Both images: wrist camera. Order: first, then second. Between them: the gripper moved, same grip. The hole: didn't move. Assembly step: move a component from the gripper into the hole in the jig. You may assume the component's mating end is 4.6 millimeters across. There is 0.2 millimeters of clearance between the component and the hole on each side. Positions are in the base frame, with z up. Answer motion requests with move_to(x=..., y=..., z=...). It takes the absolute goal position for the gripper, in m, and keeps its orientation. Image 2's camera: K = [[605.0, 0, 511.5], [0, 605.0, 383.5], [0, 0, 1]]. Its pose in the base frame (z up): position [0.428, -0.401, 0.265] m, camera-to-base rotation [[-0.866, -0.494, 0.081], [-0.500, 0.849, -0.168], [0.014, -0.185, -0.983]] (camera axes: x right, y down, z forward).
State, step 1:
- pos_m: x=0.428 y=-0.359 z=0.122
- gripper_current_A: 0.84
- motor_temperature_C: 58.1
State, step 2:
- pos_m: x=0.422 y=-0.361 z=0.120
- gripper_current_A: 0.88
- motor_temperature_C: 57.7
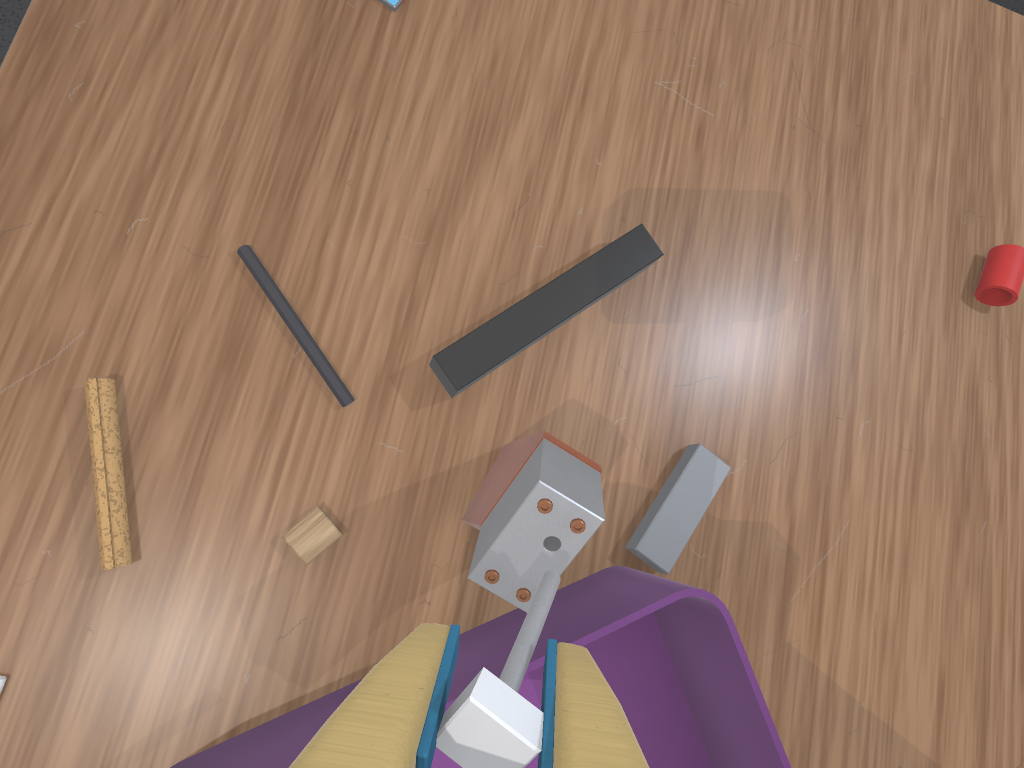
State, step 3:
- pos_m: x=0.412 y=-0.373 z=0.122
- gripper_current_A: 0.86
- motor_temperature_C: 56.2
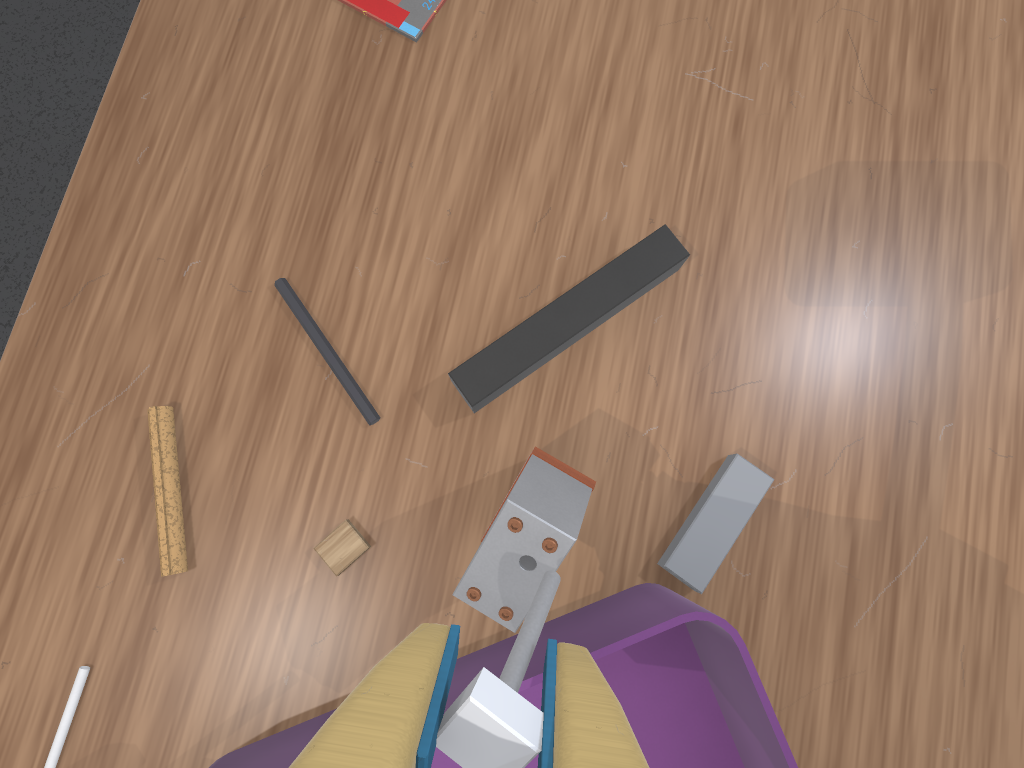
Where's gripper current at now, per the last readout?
0.86 A

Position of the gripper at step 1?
x=0.428 y=-0.359 z=0.122
